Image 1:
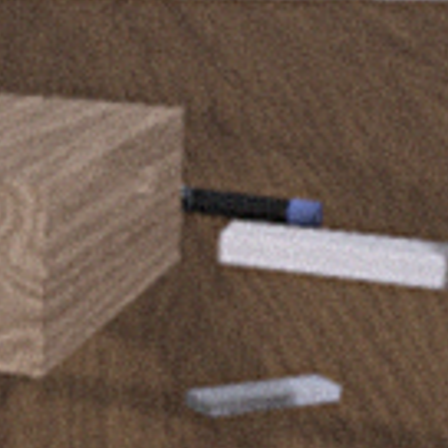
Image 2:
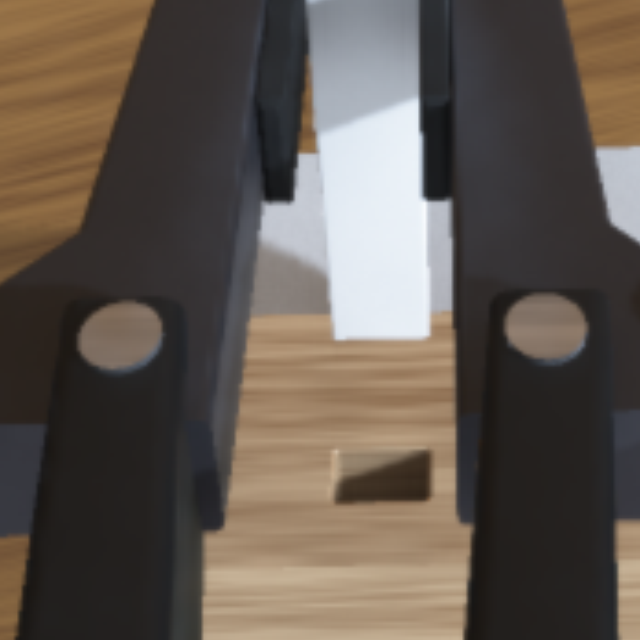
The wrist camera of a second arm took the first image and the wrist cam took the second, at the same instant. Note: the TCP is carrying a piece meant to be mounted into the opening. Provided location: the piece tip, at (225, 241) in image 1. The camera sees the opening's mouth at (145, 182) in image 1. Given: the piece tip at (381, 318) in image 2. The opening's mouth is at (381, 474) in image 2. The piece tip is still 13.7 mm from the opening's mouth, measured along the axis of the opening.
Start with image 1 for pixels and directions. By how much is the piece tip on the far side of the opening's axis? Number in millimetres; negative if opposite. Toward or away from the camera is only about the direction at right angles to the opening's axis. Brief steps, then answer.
Image 1: leading end at (225, 241), opening at (145, 182)
Image 2: leading end at (381, 318), opening at (381, 474)
Let g be the gap along the axis, d the offset away from image 1's camera, and s the offset downward in image 1
s ≈ 8.2 mm
In image 1 it looks 13.7 mm out along the axis: 0.97 g + 0.26 d = 13.7
In image 2 it looks 0.8 mm across the axis (right is positive): -0.96 d + 0.29 s = 0.8
Solving: g = 13.7 mm, d = 1.6 mm
Final answer: 1.6
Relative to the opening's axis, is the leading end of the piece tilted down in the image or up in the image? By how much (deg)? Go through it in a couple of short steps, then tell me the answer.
Leading end at (225, 241)
30 mm back along its center line: (419, 263)
If it were straight, that would be at (418, 263)
The difference has a component of 0.3 px up in the image
At about 6.43 px/mm, that's 0.3 / 6.43 = 0.0 mm
Its rear end leans asin(0.0 / 30) = 0° that way
Final answer: 0°
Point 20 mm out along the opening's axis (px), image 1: (266, 195)
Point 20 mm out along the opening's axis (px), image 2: (374, 356)
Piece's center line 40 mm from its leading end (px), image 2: (365, 27)
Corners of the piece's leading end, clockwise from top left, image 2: (339, 301), (424, 299), (424, 336), (337, 338)
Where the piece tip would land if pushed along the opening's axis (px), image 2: (385, 398)
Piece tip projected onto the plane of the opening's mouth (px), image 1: (143, 231)
